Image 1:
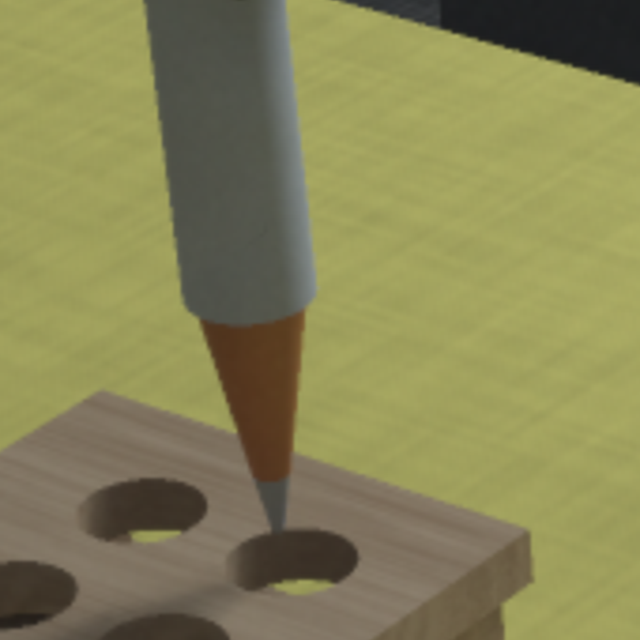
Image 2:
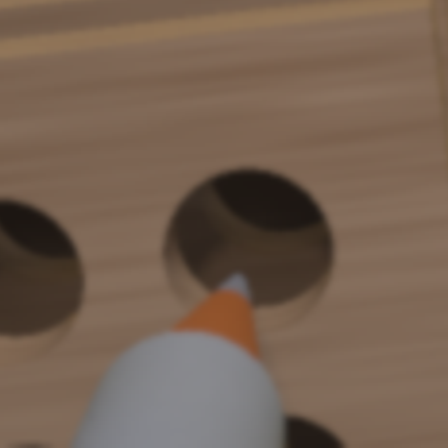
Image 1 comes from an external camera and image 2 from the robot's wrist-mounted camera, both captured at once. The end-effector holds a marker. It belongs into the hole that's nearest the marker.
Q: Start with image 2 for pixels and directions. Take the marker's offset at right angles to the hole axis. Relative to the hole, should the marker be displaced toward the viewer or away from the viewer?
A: Toward the viewer
